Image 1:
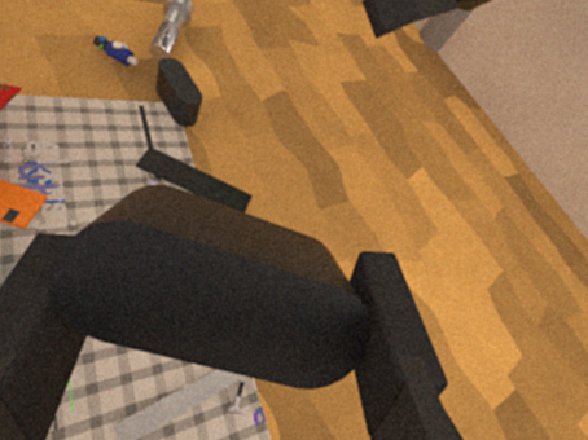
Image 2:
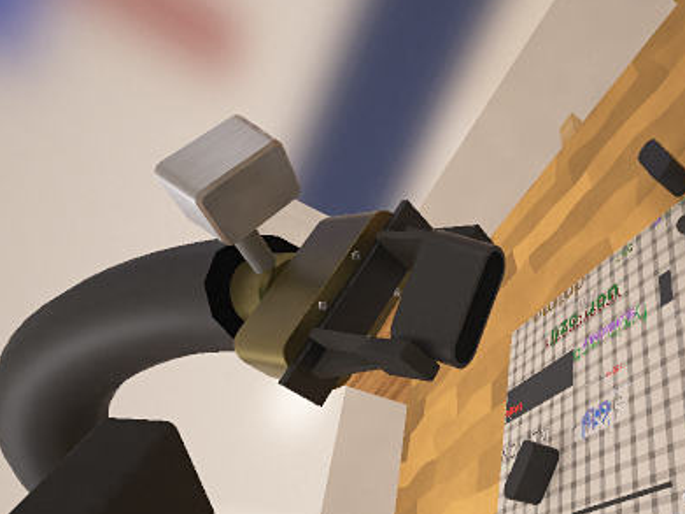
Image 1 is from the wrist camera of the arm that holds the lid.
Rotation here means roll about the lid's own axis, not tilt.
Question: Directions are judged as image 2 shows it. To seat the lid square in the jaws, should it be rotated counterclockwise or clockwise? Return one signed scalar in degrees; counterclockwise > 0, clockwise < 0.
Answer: -17
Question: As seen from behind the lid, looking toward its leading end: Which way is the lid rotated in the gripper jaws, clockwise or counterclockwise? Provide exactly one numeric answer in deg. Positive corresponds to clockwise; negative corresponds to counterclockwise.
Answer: 17
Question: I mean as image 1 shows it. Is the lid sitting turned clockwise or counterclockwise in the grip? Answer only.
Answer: Clockwise
